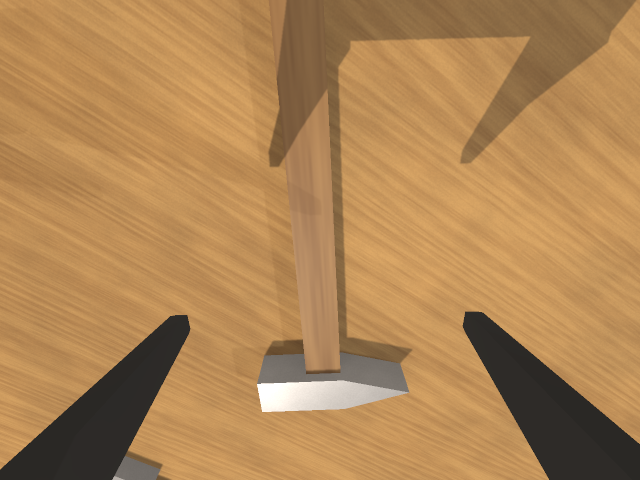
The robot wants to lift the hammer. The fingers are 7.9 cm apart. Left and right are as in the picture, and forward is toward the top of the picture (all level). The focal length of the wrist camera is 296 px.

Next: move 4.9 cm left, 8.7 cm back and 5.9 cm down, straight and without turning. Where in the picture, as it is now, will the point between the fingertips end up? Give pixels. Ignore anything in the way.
(239, 382)

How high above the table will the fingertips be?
0.7 cm

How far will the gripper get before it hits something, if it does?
About 9.3 cm

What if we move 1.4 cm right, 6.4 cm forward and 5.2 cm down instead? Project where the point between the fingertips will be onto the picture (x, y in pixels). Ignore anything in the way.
(362, 90)

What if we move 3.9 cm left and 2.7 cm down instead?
(220, 275)

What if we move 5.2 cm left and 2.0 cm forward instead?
(130, 256)

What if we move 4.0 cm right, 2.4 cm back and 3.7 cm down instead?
(417, 313)

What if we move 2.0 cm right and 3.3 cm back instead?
(384, 405)

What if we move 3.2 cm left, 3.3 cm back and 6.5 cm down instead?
(263, 296)
